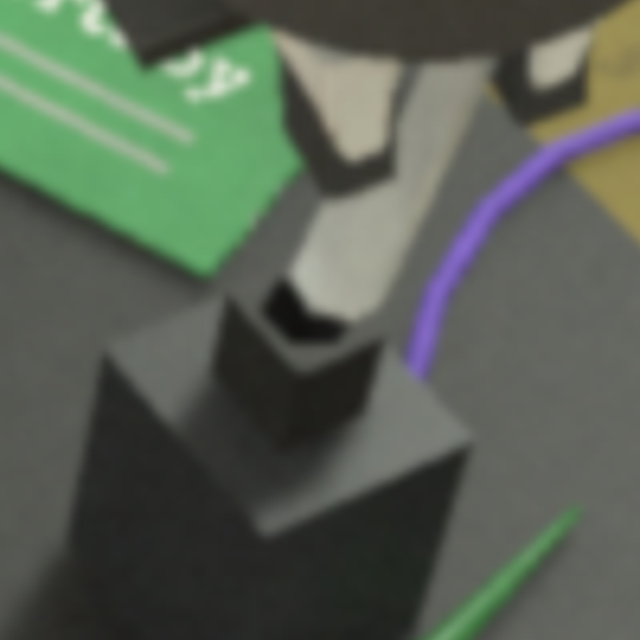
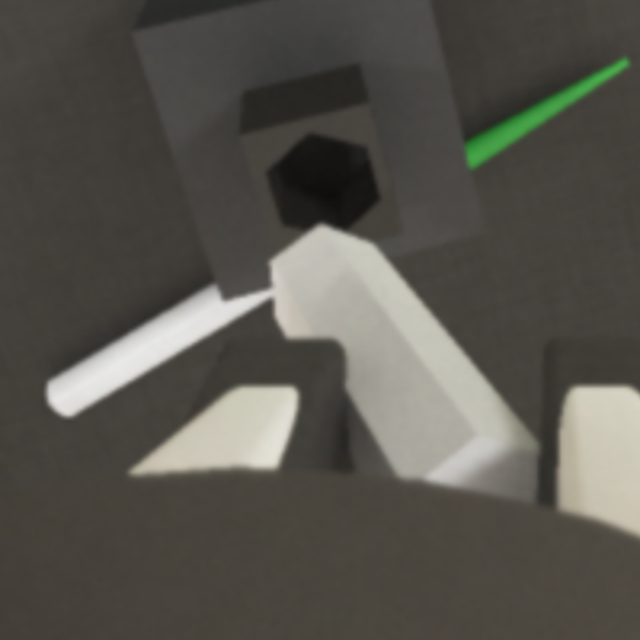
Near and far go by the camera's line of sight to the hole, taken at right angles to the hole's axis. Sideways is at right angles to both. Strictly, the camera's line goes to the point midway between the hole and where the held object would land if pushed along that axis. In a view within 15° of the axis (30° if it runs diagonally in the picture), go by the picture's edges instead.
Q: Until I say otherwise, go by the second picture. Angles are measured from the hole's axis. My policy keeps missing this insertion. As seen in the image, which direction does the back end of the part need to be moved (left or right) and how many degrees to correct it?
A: Left, 12 degrees
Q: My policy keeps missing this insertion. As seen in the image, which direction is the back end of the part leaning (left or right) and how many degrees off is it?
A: Right, 12 degrees
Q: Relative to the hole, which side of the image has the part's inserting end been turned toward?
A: Left
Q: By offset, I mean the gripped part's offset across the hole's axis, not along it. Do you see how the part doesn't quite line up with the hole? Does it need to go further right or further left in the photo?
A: It needs to go further right.
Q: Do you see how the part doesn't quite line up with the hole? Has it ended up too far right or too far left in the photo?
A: It's ended up too far left.
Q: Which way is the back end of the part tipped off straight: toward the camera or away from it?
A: The back end is tipped toward the camera.
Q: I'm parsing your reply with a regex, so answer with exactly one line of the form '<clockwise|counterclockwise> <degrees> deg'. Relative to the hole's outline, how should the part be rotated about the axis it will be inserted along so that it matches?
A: counterclockwise 11 deg
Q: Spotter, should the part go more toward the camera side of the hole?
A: Yes
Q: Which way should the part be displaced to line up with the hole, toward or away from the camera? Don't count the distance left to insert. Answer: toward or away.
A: toward
